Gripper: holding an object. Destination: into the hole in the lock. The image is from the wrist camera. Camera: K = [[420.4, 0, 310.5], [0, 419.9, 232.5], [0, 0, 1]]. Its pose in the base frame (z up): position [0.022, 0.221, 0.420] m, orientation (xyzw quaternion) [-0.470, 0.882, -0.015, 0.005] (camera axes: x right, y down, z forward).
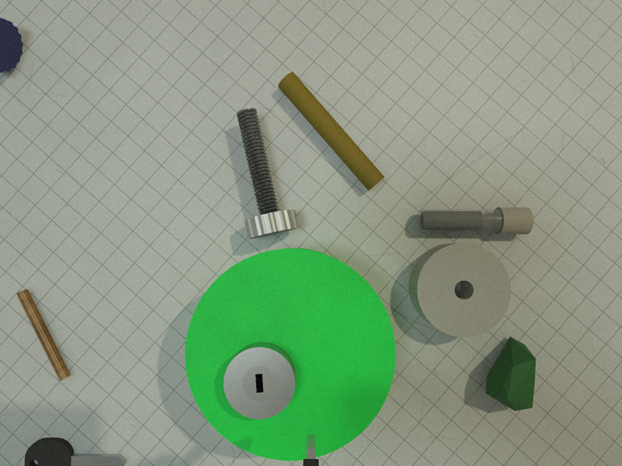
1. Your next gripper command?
Roll the object 4 degrees counterclockwise, as seen from its back end. Shift the object 1.95 cm left and 0.30 cm to the near side. Then guide it straight in.
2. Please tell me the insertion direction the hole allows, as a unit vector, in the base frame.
[0.00, 0.00, -1.00]
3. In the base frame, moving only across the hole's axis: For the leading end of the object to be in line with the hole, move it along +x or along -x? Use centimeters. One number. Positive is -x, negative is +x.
-1.55
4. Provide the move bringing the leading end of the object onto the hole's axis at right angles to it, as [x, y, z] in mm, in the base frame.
[15.5, 12.2, 0.0]
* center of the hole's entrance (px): (259, 383)
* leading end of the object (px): (311, 437)
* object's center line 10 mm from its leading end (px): (311, 455)
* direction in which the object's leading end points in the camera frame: [0.00, 0.00, 1.00]
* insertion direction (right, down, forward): [-0.01, 0.03, 1.00]
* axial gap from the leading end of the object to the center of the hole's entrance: 3.06 cm
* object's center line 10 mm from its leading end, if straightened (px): (311, 454)
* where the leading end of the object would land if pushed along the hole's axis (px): (310, 399)
